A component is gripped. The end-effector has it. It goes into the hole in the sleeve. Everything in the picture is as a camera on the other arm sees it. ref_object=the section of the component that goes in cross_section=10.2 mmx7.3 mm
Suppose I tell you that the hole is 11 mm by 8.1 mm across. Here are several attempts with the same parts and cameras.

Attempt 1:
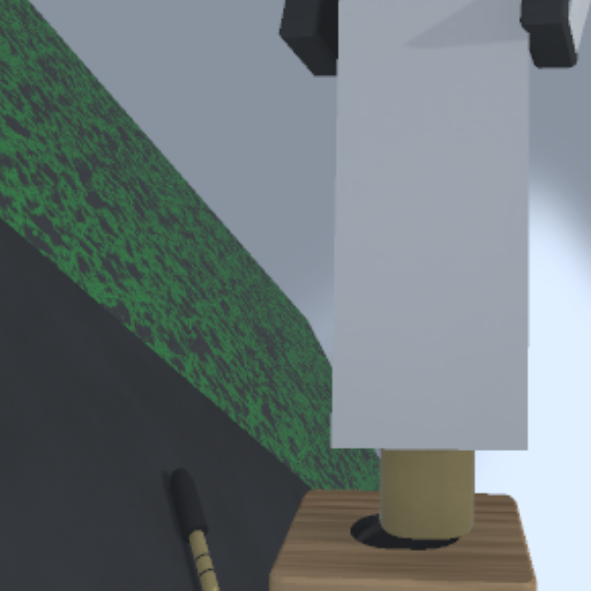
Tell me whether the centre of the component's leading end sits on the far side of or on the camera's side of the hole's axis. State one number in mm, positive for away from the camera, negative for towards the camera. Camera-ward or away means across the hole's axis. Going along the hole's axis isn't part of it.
-1
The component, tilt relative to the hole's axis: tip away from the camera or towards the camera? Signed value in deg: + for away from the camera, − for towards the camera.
0.0
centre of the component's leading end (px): [426, 524]

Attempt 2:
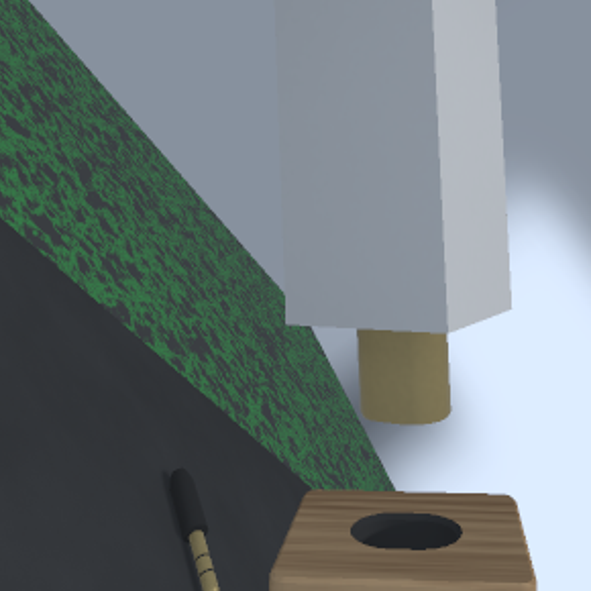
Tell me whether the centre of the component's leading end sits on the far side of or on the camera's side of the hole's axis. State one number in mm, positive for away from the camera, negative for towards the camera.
-1
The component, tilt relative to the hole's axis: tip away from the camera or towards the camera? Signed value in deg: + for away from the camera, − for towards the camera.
-0.3
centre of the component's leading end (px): [405, 414]

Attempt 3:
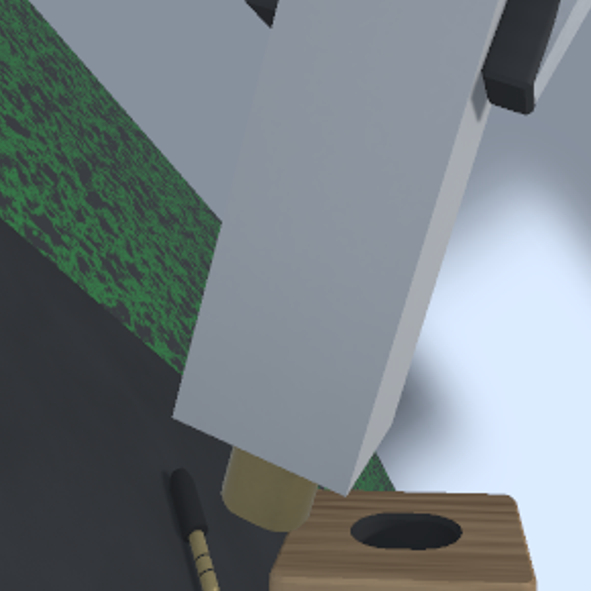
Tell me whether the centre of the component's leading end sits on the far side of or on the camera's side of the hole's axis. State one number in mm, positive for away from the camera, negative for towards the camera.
2
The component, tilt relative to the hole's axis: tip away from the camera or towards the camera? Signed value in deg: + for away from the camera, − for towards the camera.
15.5
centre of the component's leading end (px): [264, 504]

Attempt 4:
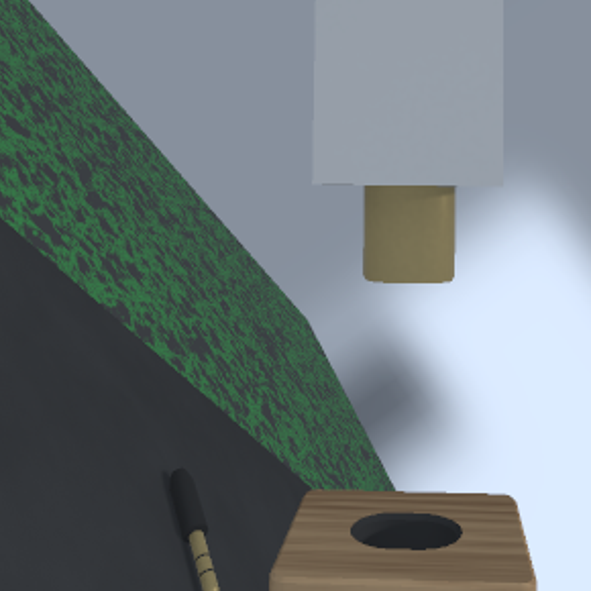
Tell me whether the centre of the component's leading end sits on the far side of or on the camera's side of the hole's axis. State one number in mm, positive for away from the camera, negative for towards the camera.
0
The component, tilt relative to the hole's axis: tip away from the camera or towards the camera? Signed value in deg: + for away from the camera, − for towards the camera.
0.0
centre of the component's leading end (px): [408, 279]

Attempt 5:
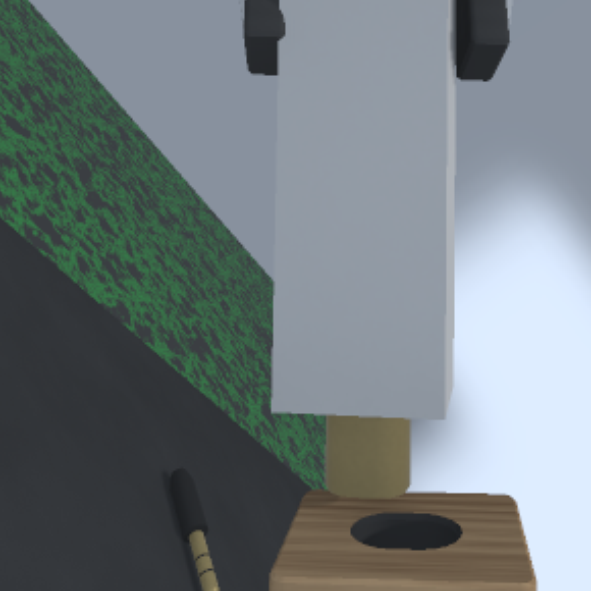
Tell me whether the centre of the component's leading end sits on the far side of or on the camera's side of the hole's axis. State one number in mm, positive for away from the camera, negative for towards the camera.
8
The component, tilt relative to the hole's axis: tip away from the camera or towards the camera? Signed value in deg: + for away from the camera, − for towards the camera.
0.0
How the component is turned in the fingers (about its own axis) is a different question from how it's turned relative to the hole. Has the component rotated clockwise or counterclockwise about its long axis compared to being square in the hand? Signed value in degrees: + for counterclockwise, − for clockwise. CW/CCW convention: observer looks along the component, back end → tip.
-14.3
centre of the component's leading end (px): [367, 486]

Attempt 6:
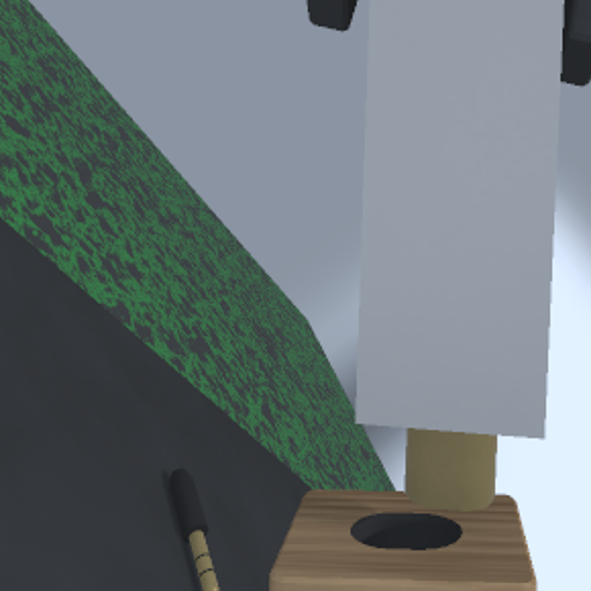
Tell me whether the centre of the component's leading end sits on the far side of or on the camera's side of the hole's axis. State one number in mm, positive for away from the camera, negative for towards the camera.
3
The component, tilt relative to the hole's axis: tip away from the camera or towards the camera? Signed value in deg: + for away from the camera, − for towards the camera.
5.8
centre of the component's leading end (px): [449, 494]

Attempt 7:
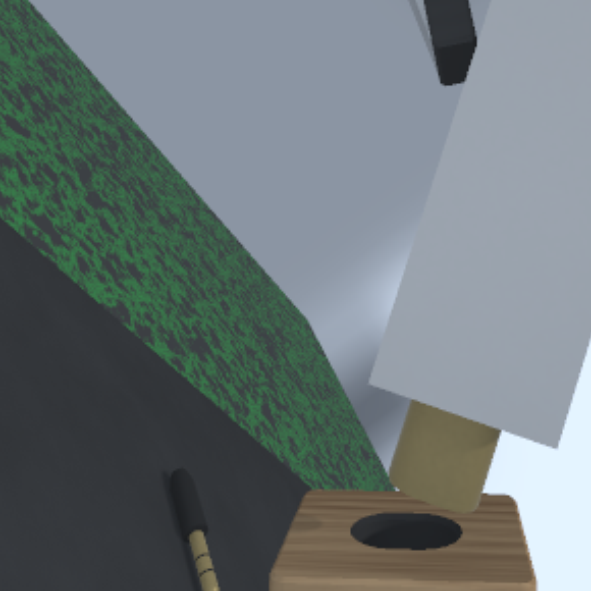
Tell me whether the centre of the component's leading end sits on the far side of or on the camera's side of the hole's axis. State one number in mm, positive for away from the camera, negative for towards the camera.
-2
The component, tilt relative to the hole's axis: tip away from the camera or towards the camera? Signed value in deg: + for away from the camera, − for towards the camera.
-0.8
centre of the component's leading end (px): [431, 492]

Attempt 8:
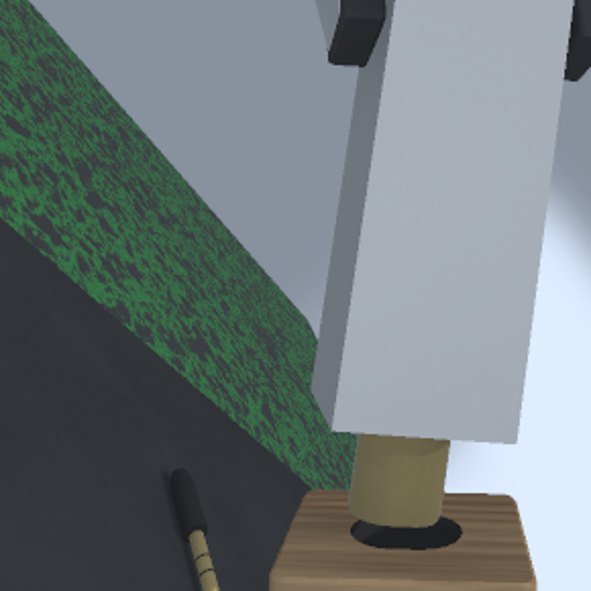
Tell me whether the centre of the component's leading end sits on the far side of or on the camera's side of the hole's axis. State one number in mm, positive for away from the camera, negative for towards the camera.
0
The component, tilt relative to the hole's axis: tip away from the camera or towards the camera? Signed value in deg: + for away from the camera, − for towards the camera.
-1.4
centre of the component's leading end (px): [393, 513]
